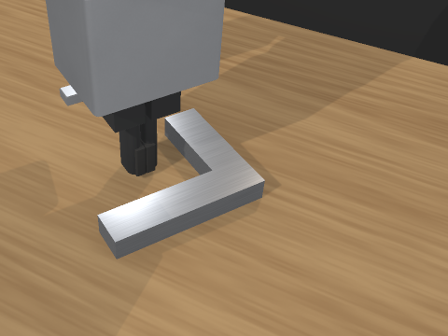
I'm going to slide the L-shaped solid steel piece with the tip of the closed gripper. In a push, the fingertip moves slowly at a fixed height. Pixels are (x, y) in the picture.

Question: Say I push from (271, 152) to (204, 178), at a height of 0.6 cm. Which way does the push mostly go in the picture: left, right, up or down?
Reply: left

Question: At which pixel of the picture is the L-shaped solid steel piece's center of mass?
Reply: (191, 181)

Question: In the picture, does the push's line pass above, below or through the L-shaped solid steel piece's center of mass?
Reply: Through it

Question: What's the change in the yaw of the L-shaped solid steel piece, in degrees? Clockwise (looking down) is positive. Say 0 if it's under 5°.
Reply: 0
